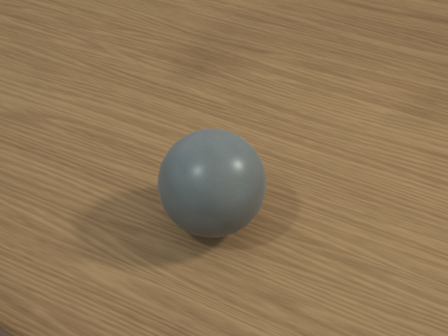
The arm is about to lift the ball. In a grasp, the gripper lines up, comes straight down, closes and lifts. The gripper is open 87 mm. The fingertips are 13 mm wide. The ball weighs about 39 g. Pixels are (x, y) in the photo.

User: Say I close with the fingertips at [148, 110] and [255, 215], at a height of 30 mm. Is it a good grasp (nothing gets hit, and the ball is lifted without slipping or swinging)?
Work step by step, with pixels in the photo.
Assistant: Way in: clear.
The fingers overlap it by 20 mm from their tips.
Width at the pads: 48 mm
Once gripped, the pads press on it about 10° from head-on.
Weight: about 39 g
Center of mass: [211, 183], 1 mm horizontally from the middle of where it's gripped
The pads can hold that.
Answer: Yes.
